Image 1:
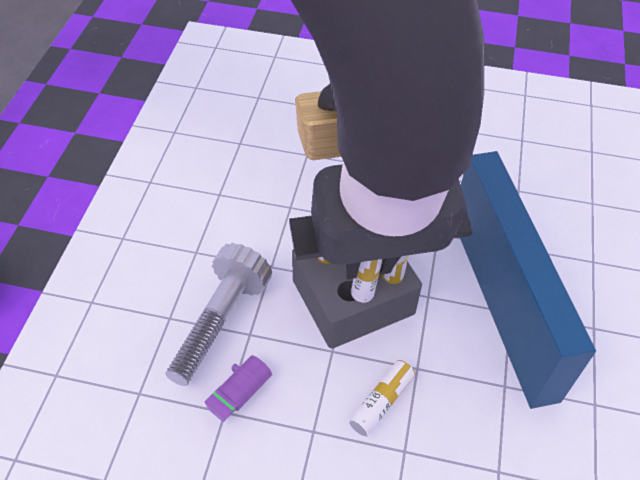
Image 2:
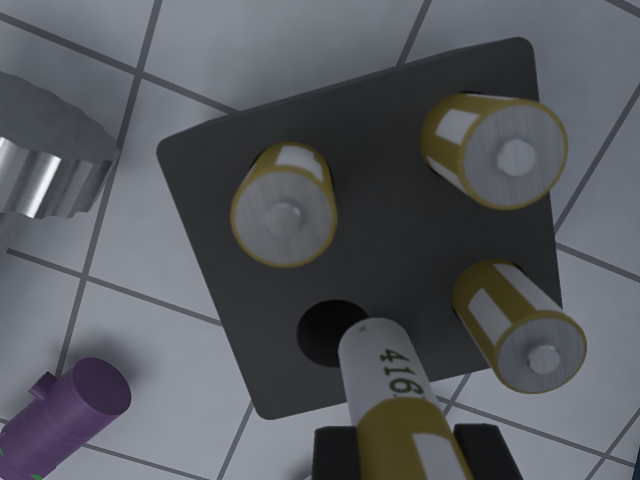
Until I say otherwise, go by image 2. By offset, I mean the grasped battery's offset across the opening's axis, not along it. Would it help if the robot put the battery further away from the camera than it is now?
No
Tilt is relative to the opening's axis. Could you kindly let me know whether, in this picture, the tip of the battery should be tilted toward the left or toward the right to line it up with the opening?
The tip should be tilted toward the right.
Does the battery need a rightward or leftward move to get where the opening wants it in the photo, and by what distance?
Leftward, 7.2 mm
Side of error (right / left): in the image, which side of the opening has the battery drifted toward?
Right
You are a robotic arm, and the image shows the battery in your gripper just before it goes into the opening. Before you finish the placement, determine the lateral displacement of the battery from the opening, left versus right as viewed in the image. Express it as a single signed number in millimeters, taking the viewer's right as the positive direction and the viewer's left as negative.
+7.2 mm
